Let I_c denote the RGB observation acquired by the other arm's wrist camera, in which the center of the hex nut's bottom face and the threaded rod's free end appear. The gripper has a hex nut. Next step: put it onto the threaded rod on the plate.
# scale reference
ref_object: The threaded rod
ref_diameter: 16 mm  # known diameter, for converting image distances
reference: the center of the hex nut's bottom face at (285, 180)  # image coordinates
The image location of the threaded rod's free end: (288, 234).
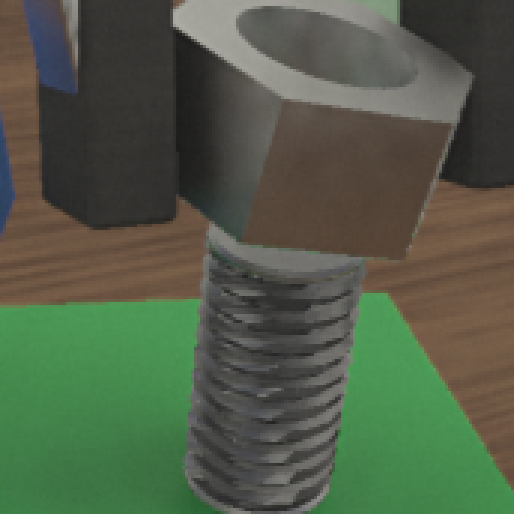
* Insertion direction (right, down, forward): [-0.12, 0.91, 0.40]

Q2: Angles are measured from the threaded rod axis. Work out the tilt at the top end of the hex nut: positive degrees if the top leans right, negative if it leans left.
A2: +9°
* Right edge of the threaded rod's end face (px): (362, 244)
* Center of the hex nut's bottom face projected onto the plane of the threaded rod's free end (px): (276, 254)
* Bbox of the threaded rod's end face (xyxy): [213, 201, 362, 271]

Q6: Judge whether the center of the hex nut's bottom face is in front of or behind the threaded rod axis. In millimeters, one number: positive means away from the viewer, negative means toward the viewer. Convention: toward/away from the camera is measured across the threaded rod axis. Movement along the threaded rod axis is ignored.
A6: -4.3
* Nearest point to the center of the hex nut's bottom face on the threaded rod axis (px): (297, 162)
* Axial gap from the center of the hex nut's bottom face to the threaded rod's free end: 7.7 mm
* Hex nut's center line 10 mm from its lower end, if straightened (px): (298, 78)
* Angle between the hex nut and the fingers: 23°
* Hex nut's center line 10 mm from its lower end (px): (316, 82)
